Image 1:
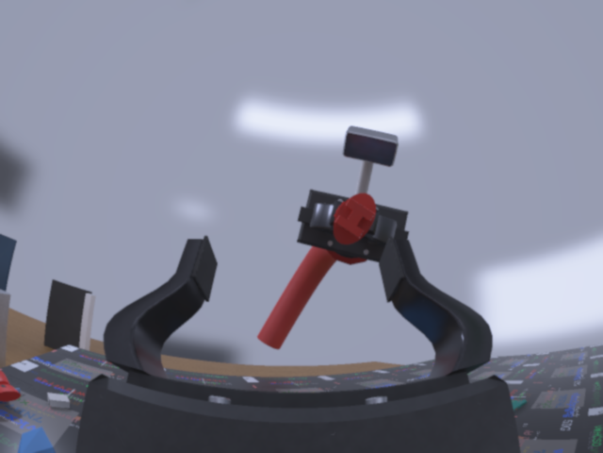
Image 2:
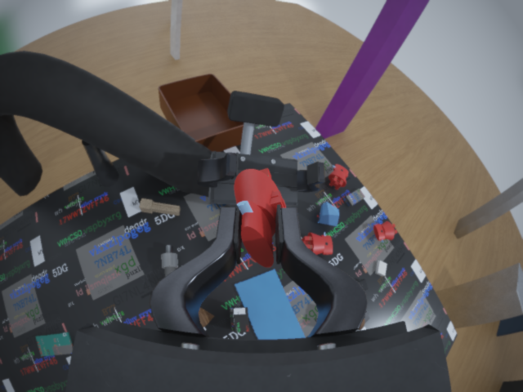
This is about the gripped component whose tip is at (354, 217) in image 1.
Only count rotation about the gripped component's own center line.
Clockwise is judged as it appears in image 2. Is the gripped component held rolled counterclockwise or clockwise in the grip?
counterclockwise

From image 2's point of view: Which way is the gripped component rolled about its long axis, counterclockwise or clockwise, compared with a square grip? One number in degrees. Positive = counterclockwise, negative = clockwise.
20

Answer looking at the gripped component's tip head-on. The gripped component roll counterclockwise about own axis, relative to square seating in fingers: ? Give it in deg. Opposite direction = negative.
-20
